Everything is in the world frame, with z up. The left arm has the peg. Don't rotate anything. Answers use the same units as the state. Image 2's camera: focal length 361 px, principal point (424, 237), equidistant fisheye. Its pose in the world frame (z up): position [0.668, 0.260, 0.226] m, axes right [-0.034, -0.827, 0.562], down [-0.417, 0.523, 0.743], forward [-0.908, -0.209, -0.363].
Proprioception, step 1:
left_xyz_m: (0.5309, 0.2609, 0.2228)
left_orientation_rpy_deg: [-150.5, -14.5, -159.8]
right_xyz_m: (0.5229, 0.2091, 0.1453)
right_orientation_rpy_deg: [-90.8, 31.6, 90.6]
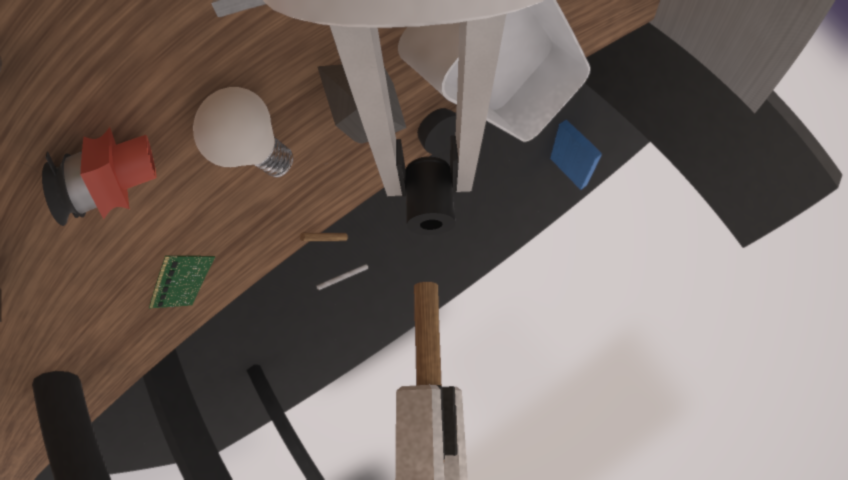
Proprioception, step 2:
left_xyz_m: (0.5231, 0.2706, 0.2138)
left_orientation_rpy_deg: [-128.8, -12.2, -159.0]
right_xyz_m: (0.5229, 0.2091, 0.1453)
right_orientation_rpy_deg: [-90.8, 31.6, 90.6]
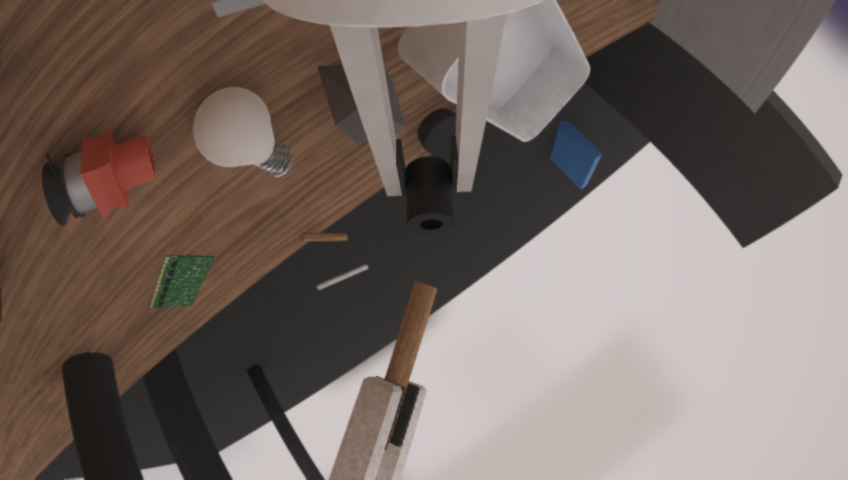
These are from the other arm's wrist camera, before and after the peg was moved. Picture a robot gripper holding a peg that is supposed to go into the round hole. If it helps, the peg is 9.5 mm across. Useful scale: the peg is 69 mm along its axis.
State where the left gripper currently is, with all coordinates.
(0.5231, 0.2706, 0.2138)

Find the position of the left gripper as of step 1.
(0.5309, 0.2609, 0.2228)
